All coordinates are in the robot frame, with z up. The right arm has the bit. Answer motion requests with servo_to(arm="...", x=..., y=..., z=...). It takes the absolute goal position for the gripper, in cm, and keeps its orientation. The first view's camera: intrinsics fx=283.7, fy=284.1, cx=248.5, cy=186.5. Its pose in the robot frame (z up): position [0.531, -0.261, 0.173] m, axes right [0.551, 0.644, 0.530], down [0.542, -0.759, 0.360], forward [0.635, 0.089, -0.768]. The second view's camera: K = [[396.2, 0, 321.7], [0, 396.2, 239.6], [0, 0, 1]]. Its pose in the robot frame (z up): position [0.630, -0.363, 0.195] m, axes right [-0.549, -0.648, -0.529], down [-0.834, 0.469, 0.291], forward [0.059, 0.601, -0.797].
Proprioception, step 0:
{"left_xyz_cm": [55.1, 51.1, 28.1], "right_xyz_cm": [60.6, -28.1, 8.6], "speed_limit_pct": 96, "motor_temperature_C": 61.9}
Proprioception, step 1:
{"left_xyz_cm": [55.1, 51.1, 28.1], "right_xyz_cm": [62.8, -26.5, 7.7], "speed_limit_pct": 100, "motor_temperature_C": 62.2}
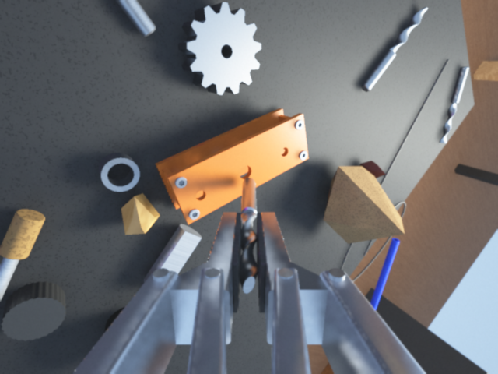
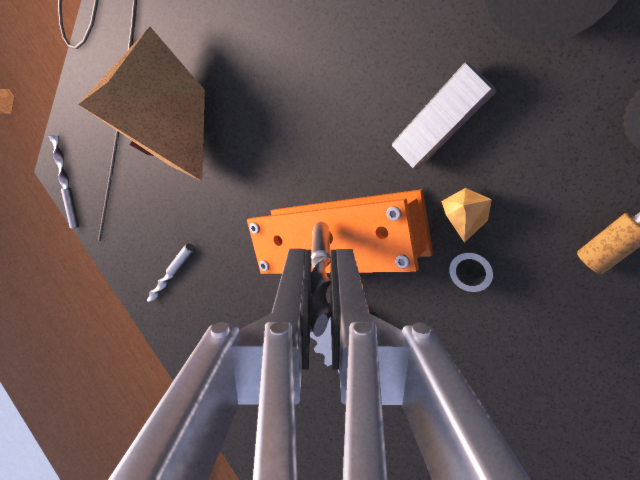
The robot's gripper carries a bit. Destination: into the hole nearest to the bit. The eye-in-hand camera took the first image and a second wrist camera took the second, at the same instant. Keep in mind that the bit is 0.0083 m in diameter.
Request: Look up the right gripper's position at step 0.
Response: [60.6, -28.1, 8.6]
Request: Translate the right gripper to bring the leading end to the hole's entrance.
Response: servo_to(arm="right", x=62.4, y=-26.1, z=7.3)
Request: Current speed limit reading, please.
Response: 100%
